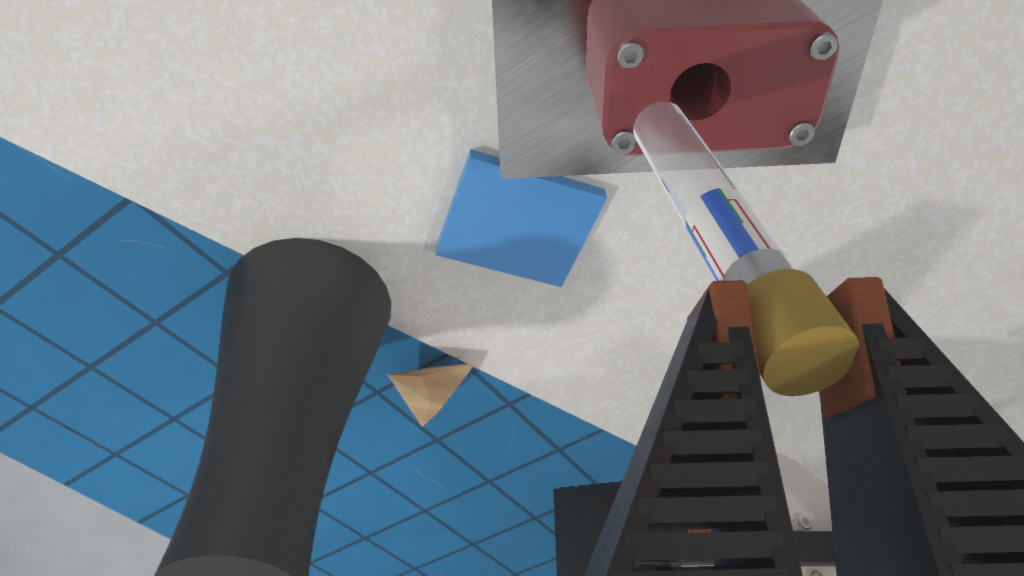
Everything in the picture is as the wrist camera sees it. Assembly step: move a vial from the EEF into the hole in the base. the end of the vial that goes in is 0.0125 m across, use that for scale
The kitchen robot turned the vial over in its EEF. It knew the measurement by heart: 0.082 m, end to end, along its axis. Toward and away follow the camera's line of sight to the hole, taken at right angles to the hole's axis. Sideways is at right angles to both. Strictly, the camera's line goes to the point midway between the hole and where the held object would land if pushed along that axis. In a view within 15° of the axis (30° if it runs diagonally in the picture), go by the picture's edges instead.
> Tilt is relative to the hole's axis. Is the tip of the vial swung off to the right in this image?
No.
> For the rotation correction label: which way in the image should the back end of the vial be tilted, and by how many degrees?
Left, 4.9°
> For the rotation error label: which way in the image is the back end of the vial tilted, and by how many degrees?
Right, 4.9°
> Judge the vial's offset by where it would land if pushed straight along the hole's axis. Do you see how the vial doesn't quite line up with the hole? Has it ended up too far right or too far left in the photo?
It's ended up too far left.
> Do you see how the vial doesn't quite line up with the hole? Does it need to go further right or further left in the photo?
It needs to go further right.
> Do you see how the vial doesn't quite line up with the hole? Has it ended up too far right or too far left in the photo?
It's ended up too far left.
